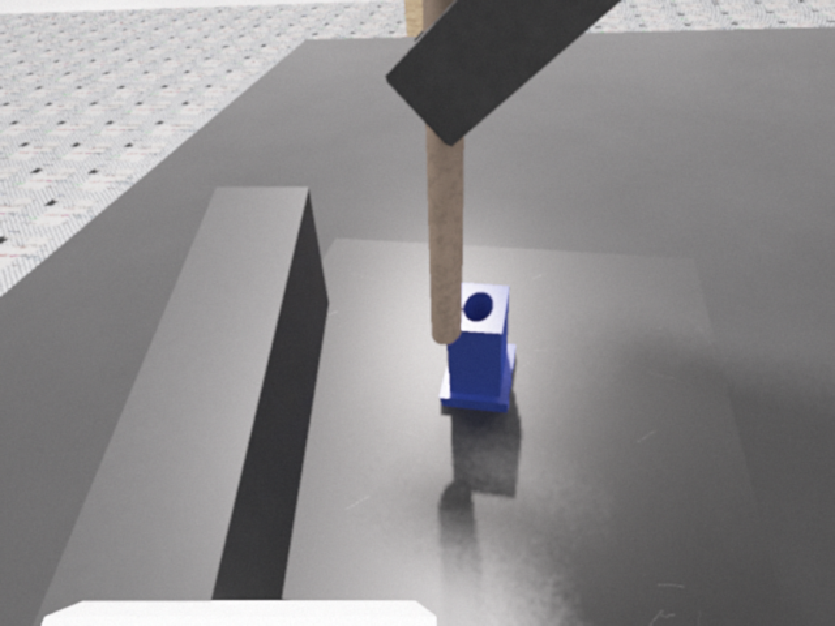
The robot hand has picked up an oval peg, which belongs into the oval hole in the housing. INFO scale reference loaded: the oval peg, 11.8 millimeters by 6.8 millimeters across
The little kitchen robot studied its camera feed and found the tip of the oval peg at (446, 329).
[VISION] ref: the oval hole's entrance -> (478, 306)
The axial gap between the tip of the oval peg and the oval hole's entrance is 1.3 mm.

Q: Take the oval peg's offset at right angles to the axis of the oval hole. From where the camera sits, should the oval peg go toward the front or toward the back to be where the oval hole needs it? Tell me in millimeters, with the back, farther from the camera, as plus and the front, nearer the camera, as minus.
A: +9.5 mm
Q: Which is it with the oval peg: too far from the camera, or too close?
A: Too close to the camera, 9.5 mm.
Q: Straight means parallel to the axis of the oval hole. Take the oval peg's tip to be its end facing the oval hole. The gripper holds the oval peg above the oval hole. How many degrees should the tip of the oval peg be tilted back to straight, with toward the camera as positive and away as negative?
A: -3°
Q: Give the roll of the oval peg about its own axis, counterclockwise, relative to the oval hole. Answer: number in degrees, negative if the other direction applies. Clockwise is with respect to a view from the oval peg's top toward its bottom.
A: -1
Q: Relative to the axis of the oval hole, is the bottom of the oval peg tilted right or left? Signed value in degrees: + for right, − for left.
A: -2
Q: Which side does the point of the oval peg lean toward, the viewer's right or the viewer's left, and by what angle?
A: The viewer's left, 2°
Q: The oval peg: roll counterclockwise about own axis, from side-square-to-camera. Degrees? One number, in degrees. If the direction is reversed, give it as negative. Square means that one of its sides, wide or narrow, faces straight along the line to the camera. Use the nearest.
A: -11
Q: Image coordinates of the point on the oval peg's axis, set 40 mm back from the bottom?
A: (445, 158)
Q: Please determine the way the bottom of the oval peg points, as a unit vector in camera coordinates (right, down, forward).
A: [0.02, 0.81, 0.58]
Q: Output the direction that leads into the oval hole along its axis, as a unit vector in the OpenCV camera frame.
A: [0.06, 0.78, 0.62]
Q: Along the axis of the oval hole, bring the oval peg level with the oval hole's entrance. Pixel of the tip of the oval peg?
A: (447, 333)
